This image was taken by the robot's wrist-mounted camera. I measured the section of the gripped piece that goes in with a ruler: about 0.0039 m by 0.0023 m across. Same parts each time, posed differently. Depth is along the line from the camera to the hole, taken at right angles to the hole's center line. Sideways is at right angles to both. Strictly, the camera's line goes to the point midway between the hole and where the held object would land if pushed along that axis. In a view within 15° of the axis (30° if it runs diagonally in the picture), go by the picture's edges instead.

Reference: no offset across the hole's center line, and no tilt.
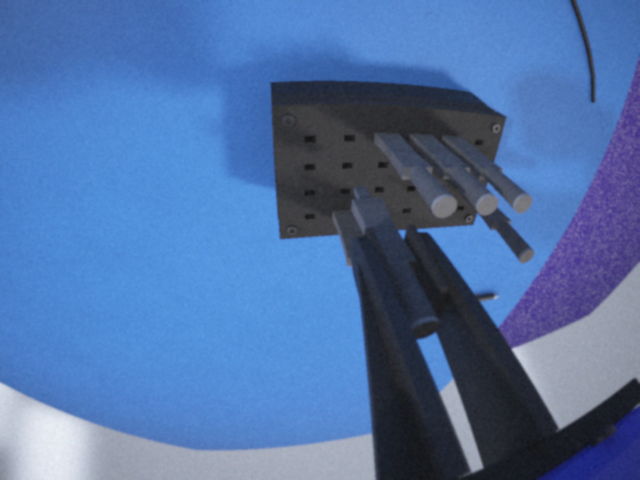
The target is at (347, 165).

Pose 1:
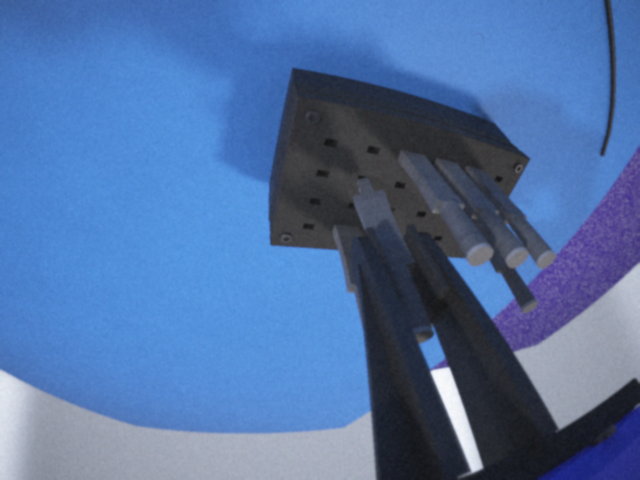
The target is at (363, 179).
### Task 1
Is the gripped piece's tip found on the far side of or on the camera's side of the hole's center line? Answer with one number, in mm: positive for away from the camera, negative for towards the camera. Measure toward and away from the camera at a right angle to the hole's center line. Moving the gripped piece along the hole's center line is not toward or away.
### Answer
-2
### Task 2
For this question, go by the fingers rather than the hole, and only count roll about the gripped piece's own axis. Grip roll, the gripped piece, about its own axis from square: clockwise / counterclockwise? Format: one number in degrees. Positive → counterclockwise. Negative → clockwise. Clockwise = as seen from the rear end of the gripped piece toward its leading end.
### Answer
12.2
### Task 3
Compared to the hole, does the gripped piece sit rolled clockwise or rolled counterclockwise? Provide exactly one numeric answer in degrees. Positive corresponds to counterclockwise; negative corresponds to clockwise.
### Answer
23.3
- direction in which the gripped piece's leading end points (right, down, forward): [-0.12, -0.71, 0.69]

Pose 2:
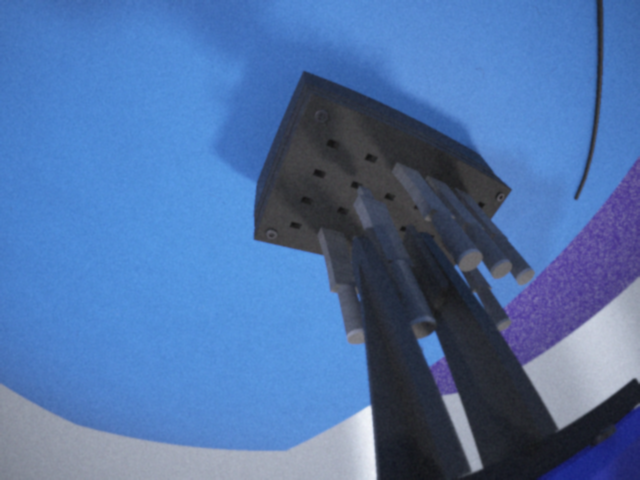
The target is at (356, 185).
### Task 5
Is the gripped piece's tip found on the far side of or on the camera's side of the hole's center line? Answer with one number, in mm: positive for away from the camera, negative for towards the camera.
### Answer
-1
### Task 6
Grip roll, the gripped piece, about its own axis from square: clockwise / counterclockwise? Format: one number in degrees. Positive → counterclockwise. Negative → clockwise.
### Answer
-22.4
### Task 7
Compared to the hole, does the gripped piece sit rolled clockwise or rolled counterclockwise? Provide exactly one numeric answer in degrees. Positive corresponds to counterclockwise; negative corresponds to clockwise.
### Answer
-0.5
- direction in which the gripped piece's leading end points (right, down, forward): [-0.11, -0.62, 0.77]

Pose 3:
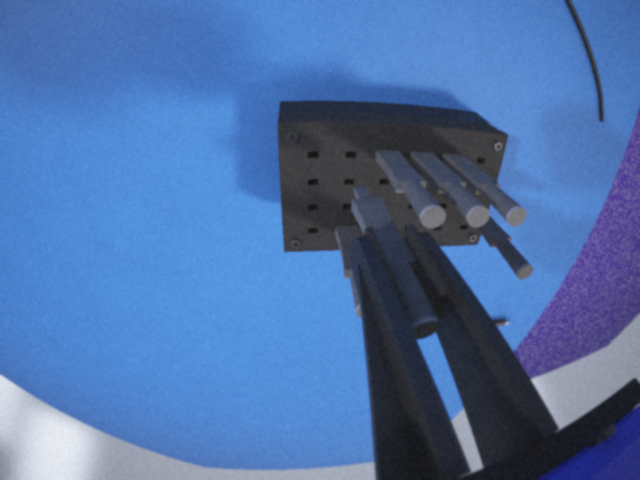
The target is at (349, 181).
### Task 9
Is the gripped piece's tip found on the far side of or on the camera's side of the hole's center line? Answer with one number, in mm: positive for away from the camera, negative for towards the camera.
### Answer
-5
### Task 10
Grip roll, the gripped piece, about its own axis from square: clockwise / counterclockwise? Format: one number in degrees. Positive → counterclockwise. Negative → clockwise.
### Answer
0.0
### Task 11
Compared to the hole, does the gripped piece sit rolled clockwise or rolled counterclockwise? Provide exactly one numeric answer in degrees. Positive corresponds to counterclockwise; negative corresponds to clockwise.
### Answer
0.0
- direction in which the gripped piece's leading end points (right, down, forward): [-0.15, -0.63, 0.76]

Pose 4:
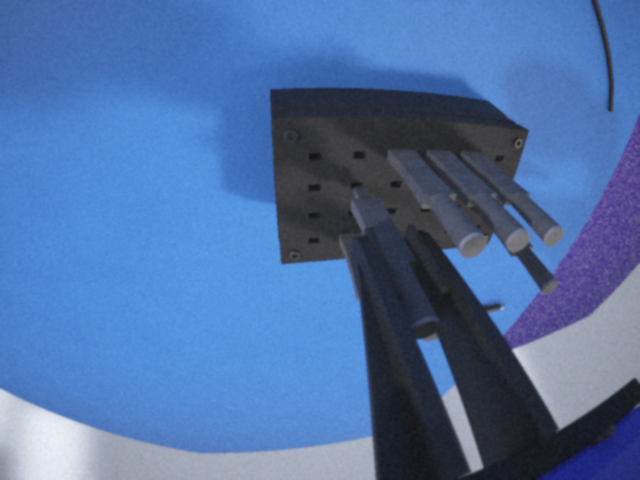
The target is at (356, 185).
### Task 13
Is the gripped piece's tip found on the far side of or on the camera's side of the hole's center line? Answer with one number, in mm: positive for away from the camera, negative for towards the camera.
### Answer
0
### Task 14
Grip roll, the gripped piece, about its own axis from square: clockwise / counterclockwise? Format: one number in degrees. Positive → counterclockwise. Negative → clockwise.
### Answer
0.0
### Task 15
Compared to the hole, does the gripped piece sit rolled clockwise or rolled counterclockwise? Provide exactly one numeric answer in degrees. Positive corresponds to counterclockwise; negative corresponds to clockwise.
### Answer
0.0
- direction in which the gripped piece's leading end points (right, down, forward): [-0.15, -0.63, 0.76]

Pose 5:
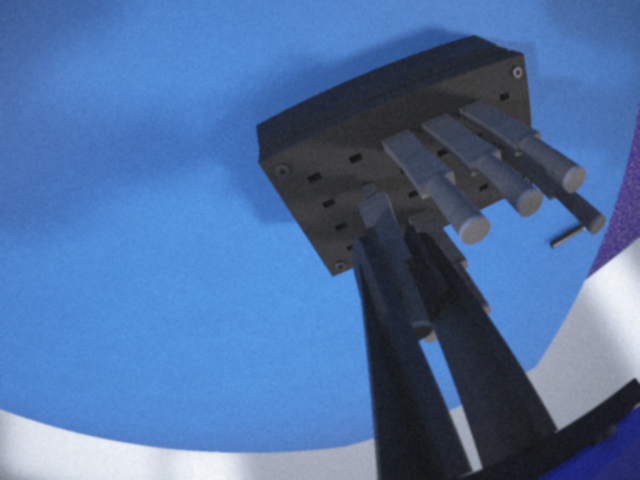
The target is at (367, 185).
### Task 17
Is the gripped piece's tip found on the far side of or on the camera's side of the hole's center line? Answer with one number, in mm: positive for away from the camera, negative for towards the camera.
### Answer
0
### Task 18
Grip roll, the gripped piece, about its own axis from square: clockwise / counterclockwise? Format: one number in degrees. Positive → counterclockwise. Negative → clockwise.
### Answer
31.6
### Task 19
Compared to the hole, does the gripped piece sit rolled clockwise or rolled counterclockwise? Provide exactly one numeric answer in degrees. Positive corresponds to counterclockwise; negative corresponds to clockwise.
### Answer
5.7
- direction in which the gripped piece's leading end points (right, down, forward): [-0.07, -0.66, 0.75]

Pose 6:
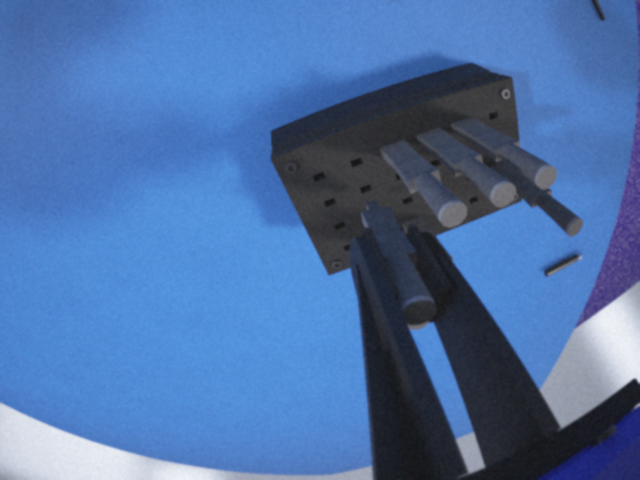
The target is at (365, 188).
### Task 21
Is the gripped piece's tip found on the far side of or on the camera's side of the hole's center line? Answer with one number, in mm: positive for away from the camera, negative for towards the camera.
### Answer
1
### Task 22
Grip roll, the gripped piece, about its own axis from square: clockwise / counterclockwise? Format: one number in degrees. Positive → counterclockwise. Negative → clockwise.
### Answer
10.1
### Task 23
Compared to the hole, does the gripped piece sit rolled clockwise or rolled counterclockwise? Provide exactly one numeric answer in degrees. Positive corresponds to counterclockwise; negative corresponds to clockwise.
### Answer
-11.1
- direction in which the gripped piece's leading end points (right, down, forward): [-0.02, -0.46, 0.89]
